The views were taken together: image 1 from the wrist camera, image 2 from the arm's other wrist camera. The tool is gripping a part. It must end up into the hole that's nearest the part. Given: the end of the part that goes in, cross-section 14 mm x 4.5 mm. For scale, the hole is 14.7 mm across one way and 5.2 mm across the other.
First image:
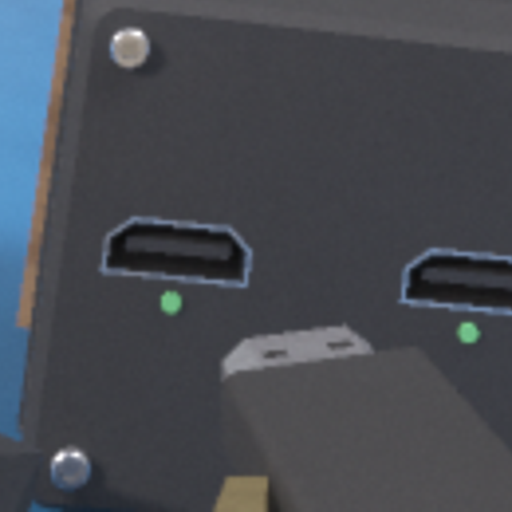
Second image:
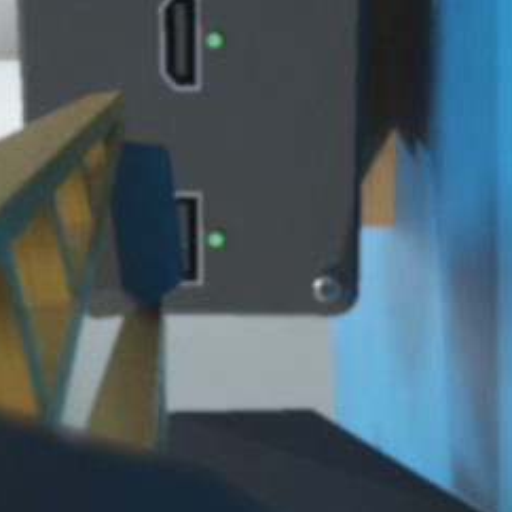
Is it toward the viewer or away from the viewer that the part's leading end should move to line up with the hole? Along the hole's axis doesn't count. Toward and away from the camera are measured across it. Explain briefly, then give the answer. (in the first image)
The first image: tip at [294, 355], hole at [178, 250]
The second image: tip at [162, 213], hole at [182, 238]
Let g be the gap along the axis, d the offset away from the first image's camera, and s the offset to the right in the first image
s ≈ 9.8 mm
In the first image it looks 10.2 mm out along the axis: 0.36 g + 0.93 d - 0.06 s = 10.2
In the second image it looks -2.5 mm out along the axis: 0.26 g - 0.56 d - 0.79 s = -2.5
Solving: g = 24.6 mm, d = 2.1 mm
So: Toward

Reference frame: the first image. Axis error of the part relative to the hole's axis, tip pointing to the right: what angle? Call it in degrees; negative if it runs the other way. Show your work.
Tip at [294, 355]
20 mm back along its center line: [364, 455]
If it were straight, that would be at [318, 465]
The difference has a component of 47.3 px to the right
At about 12.3 px/mm, that's 47.3 / 12.3 = 3.8 mm
Its tail end leans asin(3.8 / 20) = 11° that way, so its tip points to the left
So: -11

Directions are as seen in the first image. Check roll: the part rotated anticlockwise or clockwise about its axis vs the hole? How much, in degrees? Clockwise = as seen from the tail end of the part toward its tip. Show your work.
Across its tip, its midline runs from [221, 365] to [365, 345]
Matched to the hole, that would run from [221, 354] to [365, 357]
So it's rolled about 8° anticlockwise
So: Anticlockwise, 8°
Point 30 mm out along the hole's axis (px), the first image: [188, 381]
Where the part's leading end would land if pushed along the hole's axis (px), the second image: [177, 179]
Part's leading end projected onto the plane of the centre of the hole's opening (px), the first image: [272, 254]

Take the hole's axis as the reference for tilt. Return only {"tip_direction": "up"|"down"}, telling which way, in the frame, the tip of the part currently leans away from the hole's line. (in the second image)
{"tip_direction": "down"}

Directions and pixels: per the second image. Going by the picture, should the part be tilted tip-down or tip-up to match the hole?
tip-up
